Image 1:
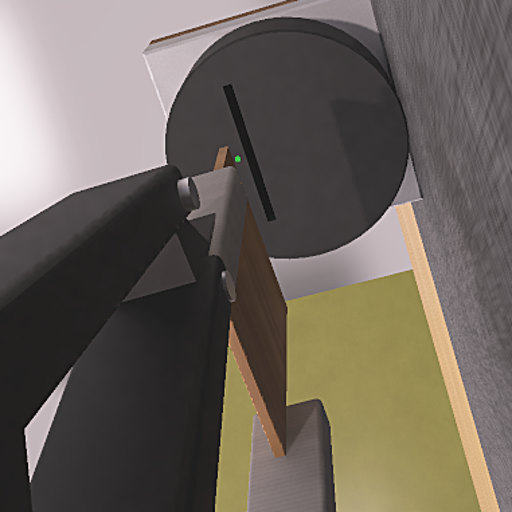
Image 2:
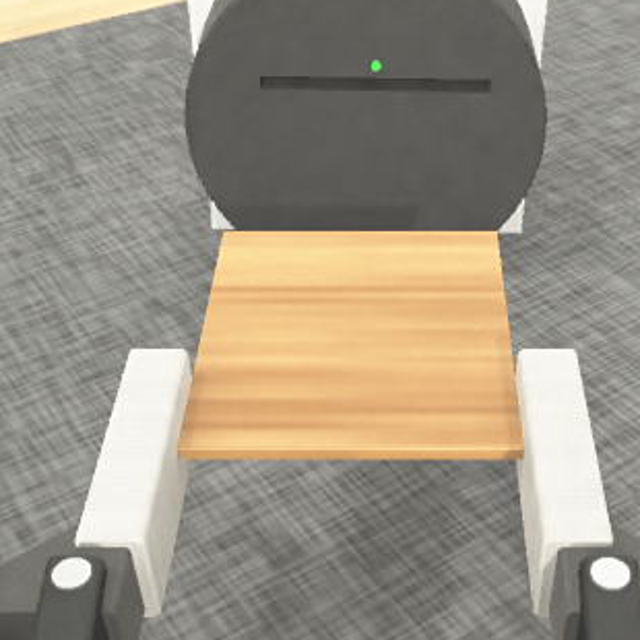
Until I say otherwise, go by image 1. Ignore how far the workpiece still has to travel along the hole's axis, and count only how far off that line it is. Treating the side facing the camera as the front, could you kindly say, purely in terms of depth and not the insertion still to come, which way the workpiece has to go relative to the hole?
Toward the front
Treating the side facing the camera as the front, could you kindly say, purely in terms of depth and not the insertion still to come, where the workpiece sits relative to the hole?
Behind it
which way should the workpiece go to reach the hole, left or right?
left
